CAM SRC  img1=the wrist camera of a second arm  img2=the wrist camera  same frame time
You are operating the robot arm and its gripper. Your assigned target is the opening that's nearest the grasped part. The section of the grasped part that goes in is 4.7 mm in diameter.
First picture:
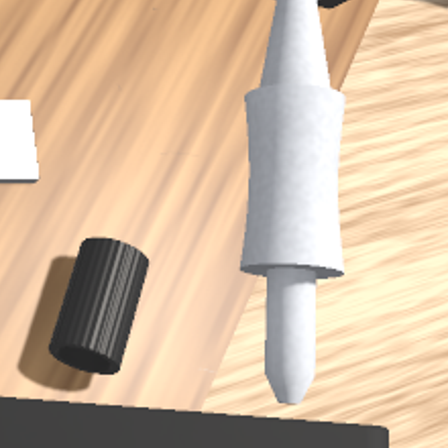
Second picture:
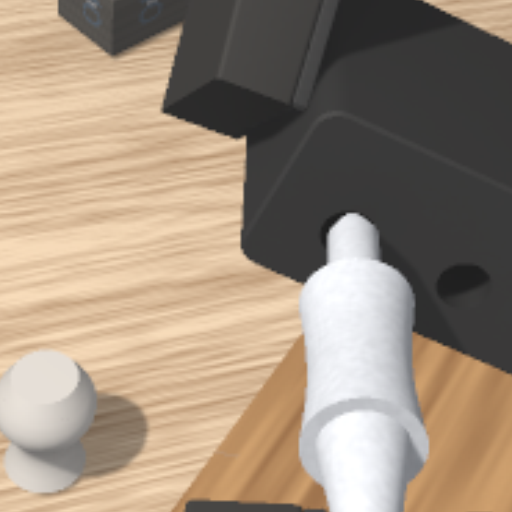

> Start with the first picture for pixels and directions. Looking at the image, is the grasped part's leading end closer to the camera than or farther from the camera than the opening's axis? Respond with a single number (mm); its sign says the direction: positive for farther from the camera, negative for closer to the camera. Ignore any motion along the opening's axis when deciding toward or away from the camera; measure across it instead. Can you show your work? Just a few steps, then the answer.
The first picture: tip at (289, 403), opening at (274, 421)
The second picture: tip at (352, 221), opening at (348, 235)
Let g be the gap along the axis, d the offset away from the first picture's camera, and s the offset to the right in the first picture
s ≈ 1.3 mm
In the first picture it looks 1.7 mm out along the axis: 1.0 g - 0.03 d = 1.7
In the second picture it looks -1.2 mm out along the axis: 0.58 g + 0.64 d - 0.51 s = -1.2
Solving: g = 1.6 mm, d = -2.3 mm
So: -2.3

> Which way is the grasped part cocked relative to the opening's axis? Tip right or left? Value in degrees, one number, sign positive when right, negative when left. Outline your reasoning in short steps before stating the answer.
Tip at (289, 403)
30 mm back along its center line: (294, 97)
If it were straight, that would be at (295, 97)
The difference has a component of 0.9 px left
At about 10.16 px/mm, that's 0.9 / 10.16 = 0.1 mm
Its tail end leans asin(0.1 / 30) = 0° that way
So: 0
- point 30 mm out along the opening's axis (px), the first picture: (282, 119)
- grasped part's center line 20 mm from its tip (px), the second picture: (359, 363)
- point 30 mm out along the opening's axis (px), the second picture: (357, 459)
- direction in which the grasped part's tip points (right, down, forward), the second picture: [0.02, -0.46, 0.89]
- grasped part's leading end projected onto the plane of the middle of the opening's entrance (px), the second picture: (352, 211)
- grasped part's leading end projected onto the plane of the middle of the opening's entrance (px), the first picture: (288, 421)

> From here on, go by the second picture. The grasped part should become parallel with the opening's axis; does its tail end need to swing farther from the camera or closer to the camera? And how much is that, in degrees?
0°
